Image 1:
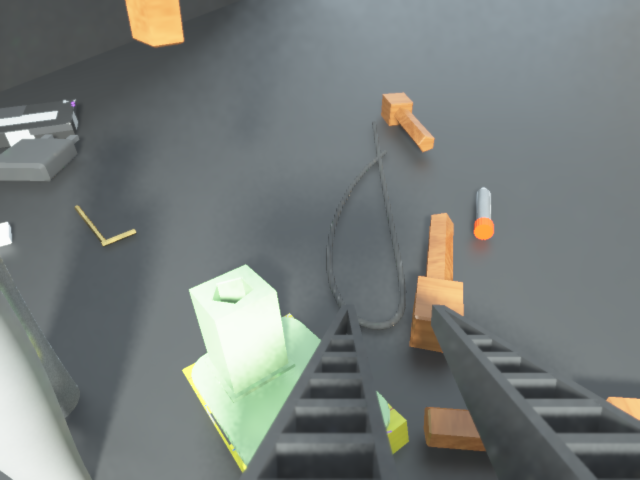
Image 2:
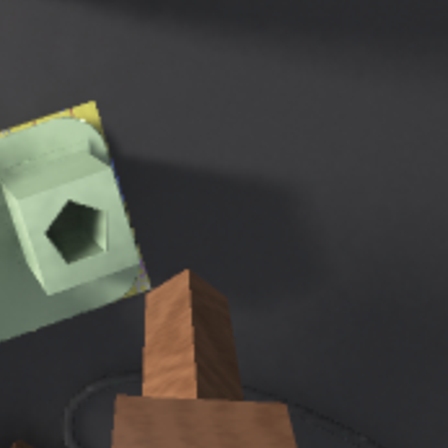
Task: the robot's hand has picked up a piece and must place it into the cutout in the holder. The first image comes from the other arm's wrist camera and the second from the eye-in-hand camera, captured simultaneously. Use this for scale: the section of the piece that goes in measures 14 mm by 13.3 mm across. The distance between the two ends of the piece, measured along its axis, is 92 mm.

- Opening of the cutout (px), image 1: [231, 290]
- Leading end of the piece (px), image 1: [161, 39]
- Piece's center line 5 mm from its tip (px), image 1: [158, 20]
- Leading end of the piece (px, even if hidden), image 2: [185, 307]
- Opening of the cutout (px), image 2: [79, 232]
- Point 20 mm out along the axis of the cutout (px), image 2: [94, 248]
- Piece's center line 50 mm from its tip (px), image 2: [192, 426]
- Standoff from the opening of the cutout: 0.0887 m
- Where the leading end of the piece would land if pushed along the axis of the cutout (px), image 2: [90, 219]
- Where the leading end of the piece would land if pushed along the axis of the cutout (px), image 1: [222, 288]
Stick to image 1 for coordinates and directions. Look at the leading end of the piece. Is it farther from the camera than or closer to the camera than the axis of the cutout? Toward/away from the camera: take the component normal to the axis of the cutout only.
Farther
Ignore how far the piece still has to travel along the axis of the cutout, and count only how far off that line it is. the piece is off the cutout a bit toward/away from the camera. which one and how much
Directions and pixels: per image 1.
away, 2.8 mm
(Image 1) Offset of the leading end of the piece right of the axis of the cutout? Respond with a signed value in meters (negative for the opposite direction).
-0.0030
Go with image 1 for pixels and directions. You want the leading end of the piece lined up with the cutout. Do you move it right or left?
Right
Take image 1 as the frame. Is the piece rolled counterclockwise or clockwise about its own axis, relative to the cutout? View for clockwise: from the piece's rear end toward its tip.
Clockwise
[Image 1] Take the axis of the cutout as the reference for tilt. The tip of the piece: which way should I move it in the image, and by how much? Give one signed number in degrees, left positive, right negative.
-5°
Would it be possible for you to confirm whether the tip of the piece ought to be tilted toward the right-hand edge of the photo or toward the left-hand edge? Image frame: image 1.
It ought to be tilted toward the right-hand edge.
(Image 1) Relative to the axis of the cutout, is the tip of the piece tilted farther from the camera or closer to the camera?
Farther
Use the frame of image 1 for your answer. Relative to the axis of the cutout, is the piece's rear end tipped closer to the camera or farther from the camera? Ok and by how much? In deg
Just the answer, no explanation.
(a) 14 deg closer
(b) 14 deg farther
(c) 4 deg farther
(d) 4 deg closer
a
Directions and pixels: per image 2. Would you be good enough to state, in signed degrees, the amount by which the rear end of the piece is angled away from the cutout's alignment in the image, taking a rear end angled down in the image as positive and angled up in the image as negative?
+5°
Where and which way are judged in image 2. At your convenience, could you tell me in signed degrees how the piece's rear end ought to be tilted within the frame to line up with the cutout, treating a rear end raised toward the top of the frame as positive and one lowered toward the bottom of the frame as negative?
+5°
